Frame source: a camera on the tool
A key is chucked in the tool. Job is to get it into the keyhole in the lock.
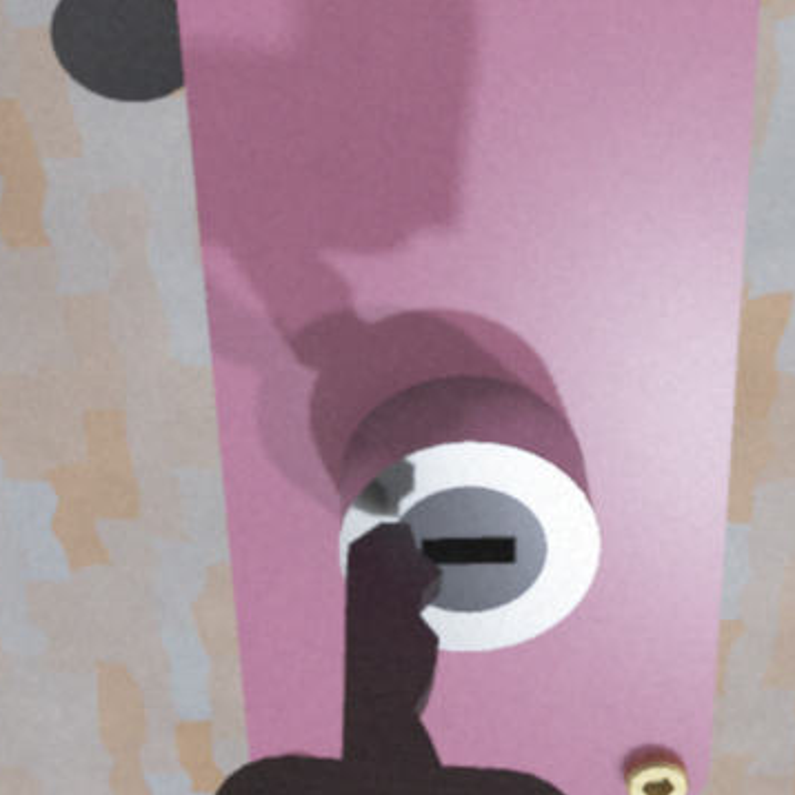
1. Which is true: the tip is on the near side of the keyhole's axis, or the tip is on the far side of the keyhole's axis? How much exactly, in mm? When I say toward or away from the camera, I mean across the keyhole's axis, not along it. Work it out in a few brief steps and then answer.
Tip at [393, 533], keyhole at [468, 550]
Gap along the axis ≈ 2.3 mm
Pushed straight in, it lands at [393, 517]
Its miss has a component of 36.5 px to the near side
Scale that way ≈ 9.17 px/mm
Offset = 36.5 / 9.17 = 4.0 mm
So: 4.0 mm to the near side
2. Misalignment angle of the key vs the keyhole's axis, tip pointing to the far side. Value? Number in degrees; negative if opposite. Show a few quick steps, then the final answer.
If it were straight, the key would be seen about 38° from end-on
It's seen about 44° from end-on
Its back end leans 44 - 38 = 6° to the far side, so its tip points to the near side
So: -6
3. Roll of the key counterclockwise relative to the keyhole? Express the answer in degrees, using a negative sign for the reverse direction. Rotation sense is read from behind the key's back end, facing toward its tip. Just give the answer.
-6
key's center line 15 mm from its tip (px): [395, 667]
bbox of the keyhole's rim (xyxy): [420, 535, 516, 565]
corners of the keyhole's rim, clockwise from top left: [420, 538], [516, 535], [516, 563], [421, 565]
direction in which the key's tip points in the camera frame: [0.03, -0.55, 0.83]
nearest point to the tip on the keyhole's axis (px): [469, 567]
